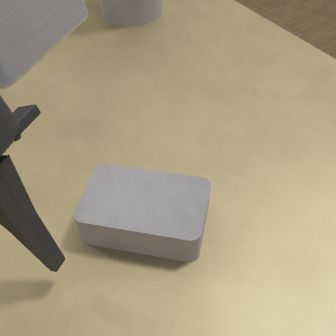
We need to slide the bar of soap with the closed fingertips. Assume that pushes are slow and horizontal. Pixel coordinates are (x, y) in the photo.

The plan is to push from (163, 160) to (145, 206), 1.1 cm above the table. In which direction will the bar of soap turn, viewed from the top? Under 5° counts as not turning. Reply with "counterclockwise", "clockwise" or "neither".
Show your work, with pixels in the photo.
In the photo, it goes mostly down.
The center of mass is at (144, 210).
The push's line passes through the center of mass.
Pushing down, through the center of mass, slides it with almost no turn.
Answer: neither
